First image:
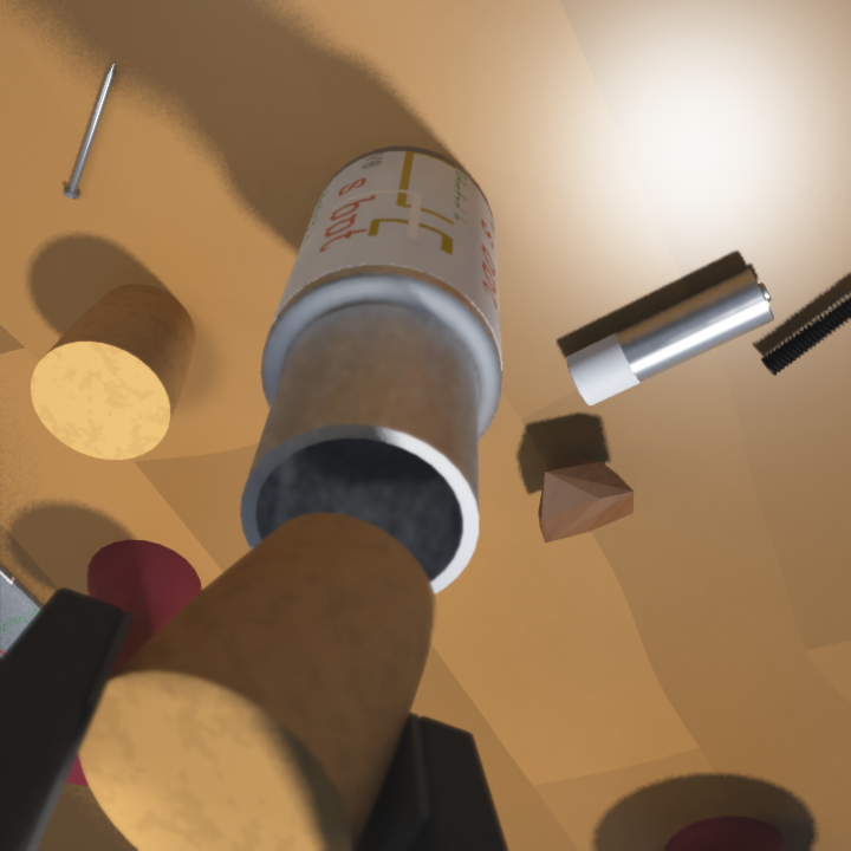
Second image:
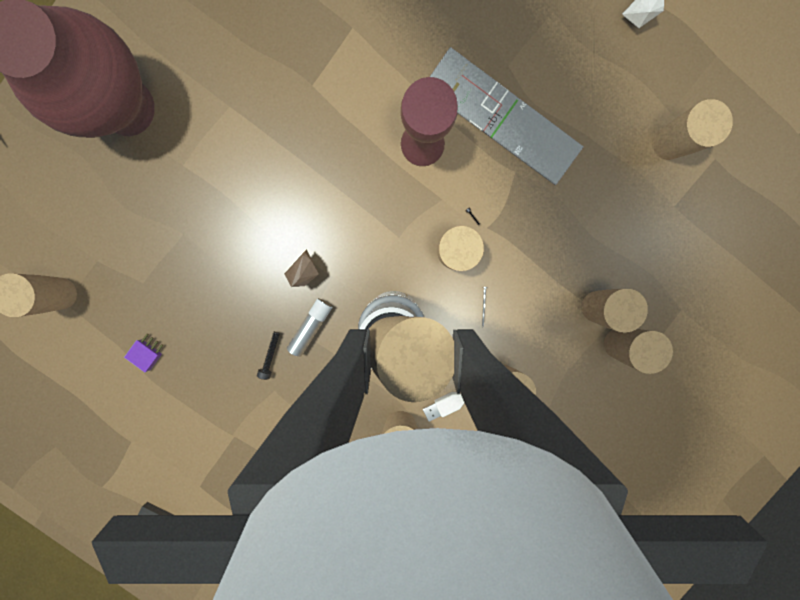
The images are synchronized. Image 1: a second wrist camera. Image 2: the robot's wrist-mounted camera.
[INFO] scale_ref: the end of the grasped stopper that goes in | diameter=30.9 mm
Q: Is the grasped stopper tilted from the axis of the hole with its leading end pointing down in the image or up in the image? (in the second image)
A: down

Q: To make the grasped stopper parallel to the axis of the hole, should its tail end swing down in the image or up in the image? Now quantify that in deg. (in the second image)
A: 1.6° down

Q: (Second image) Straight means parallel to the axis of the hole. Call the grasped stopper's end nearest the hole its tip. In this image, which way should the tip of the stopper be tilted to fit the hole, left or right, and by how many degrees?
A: Right, 17.9 degrees

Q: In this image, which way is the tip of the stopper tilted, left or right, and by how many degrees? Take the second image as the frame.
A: Left, 17.9 degrees

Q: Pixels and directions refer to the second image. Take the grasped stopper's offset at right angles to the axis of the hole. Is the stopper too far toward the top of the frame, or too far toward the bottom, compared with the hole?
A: Too far toward the top
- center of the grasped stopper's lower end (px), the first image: (346, 596)
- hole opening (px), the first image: (359, 524)
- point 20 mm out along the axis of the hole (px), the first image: (344, 619)
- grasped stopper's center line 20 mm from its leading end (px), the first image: (280, 692)
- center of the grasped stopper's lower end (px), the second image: (390, 344)
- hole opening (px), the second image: (391, 341)
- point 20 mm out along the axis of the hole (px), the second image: (390, 349)
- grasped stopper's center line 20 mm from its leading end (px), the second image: (404, 352)
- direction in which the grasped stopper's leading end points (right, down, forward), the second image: [-0.31, -0.04, 0.95]
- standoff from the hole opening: 14.6 mm
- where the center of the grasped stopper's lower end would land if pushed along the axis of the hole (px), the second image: (391, 339)
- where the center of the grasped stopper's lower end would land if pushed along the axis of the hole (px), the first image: (356, 529)

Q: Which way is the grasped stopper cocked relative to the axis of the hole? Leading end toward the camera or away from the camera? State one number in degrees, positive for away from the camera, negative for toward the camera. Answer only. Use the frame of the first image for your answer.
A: 3.8
